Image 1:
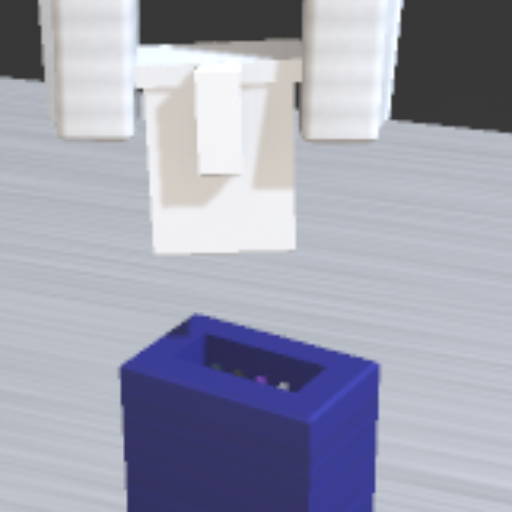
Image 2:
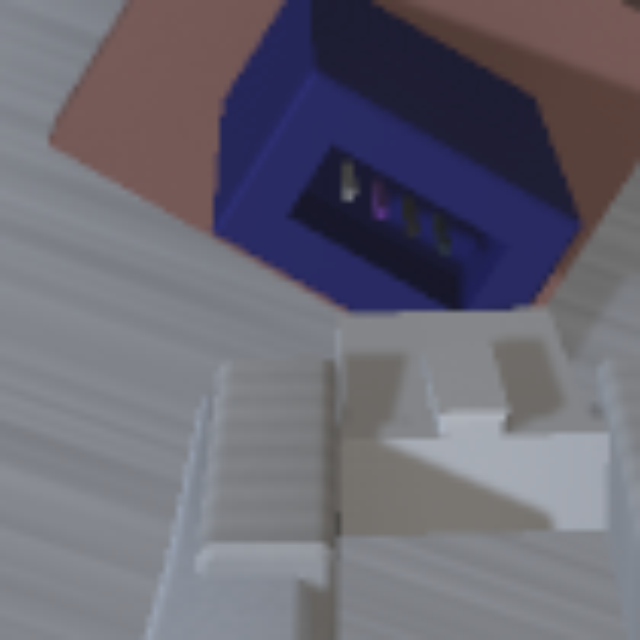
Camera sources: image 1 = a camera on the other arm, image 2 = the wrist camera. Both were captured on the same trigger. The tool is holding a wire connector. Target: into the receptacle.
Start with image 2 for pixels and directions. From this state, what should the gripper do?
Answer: Turn the wire connector 32° clockwise, as seen from its tail end. Move the wire connector 1.6 mm left and 3.9 mm to the near side. Then push it straight in.
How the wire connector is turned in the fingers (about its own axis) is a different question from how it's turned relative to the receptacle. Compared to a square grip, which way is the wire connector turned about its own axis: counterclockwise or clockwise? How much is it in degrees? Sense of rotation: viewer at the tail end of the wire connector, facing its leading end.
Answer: 0°
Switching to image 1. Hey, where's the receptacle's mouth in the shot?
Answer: (248, 361)
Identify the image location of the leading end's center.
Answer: (224, 244)
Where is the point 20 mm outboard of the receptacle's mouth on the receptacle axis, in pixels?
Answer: (247, 163)
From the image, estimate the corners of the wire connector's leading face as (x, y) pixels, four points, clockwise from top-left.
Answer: (156, 235), (294, 230), (295, 253), (154, 257)
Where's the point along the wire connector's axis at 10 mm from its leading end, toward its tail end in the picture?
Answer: (221, 142)
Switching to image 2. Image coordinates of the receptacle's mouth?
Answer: (398, 231)
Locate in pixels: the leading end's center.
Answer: (443, 348)
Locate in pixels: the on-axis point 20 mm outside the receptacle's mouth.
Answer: (417, 356)
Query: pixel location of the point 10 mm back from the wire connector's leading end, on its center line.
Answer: (459, 417)
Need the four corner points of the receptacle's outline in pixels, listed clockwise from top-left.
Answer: (332, 143), (509, 246), (463, 317), (286, 216)
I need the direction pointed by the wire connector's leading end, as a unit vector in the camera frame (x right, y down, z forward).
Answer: [-0.05, -0.14, 0.99]
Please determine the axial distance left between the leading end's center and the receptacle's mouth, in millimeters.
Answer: 10.7 mm
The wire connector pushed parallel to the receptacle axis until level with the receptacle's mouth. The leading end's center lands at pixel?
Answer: (431, 282)
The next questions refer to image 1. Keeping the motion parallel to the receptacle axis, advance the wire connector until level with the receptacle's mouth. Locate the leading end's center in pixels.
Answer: (226, 344)
